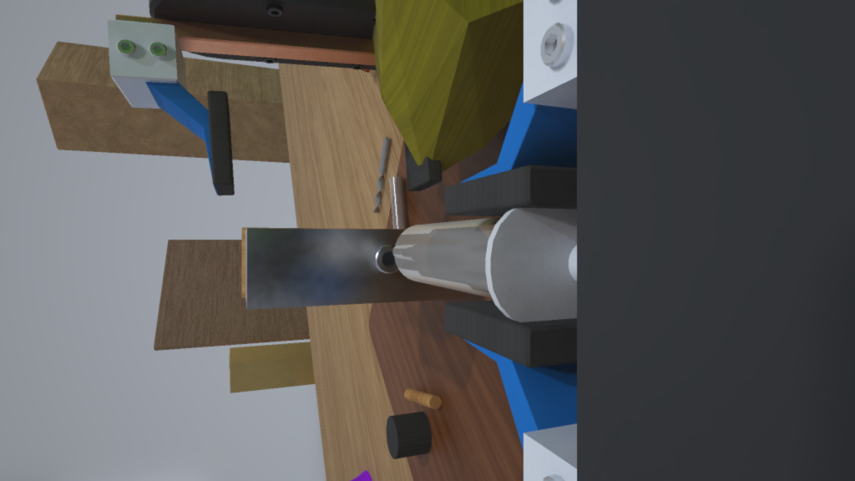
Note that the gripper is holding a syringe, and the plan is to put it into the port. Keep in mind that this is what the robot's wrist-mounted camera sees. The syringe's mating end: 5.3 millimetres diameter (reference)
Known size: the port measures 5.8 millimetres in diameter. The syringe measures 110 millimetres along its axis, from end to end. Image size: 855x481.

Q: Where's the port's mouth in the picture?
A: (389, 259)

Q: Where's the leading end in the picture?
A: (398, 251)

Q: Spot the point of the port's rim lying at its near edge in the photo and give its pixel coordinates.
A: (381, 258)

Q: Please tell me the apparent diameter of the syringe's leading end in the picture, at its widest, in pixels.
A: 12 px

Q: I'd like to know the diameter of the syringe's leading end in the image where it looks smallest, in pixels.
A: 12 px

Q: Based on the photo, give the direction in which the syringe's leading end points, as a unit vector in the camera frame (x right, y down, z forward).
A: [-0.37, 0.00, 0.93]

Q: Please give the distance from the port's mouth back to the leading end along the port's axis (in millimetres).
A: 9 mm

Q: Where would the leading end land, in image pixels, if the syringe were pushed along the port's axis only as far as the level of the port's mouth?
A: (390, 251)

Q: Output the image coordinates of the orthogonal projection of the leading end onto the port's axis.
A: (397, 260)

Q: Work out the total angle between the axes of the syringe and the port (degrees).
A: 0 degrees
